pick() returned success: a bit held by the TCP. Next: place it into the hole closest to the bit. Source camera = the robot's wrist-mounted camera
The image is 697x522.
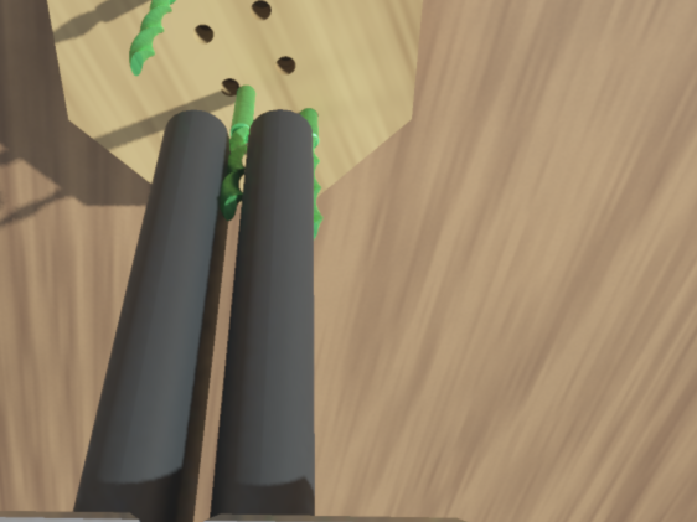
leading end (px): (246, 93)
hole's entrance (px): (230, 87)
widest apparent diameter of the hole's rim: 20 px
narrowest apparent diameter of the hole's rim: 18 px
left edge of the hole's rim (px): (220, 85)
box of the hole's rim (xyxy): [220, 78, 240, 96]
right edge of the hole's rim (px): (240, 88)
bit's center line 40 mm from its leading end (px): (234, 180)
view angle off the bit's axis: 16 deg
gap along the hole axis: 0.002 m
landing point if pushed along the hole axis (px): (247, 88)
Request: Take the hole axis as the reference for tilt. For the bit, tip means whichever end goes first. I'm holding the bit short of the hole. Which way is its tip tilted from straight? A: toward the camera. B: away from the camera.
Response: B
